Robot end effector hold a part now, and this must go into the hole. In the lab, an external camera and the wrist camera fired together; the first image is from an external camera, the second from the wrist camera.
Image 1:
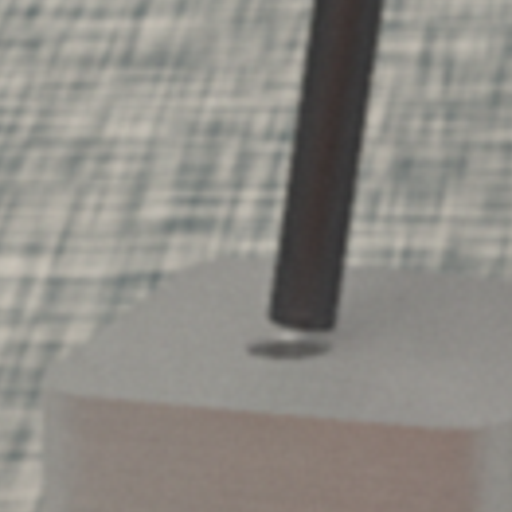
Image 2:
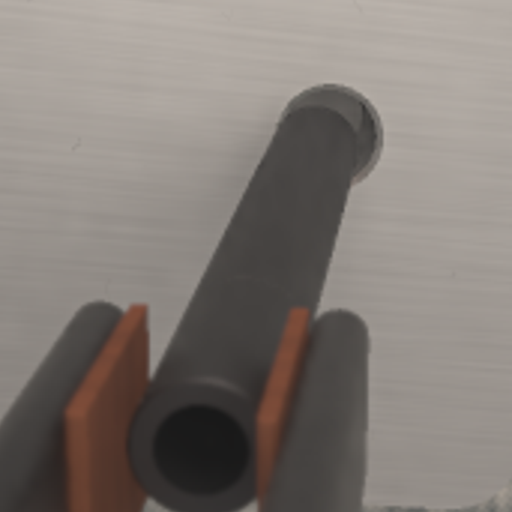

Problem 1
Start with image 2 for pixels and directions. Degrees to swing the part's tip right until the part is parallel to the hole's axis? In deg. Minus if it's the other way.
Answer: -8

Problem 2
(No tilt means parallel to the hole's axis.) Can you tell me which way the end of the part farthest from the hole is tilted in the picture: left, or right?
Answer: Left

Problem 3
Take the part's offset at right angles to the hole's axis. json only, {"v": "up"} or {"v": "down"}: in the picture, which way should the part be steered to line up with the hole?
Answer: {"v": "up"}

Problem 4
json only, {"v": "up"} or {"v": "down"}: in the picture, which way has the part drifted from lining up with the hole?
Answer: {"v": "down"}

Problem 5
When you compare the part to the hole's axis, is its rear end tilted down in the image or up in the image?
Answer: Down

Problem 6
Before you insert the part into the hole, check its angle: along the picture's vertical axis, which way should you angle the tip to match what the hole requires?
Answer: Down

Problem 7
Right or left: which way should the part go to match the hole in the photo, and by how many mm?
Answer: Right, 2.6 mm

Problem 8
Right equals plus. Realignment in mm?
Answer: 2.6 mm
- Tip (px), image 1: [301, 321]
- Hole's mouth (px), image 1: [287, 346]
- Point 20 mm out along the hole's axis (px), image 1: [286, 246]
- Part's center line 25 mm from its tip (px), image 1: [320, 196]
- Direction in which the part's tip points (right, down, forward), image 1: [-0.19, 0.94, 0.27]
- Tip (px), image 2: [315, 148]
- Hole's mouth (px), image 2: [329, 138]
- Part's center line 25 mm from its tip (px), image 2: [302, 183]
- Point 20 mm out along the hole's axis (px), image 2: [340, 160]
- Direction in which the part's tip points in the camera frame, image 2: [0.00, -0.32, 0.95]
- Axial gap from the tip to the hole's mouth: 4.9 mm
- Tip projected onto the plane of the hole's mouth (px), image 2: [313, 143]
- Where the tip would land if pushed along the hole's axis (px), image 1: [301, 346]
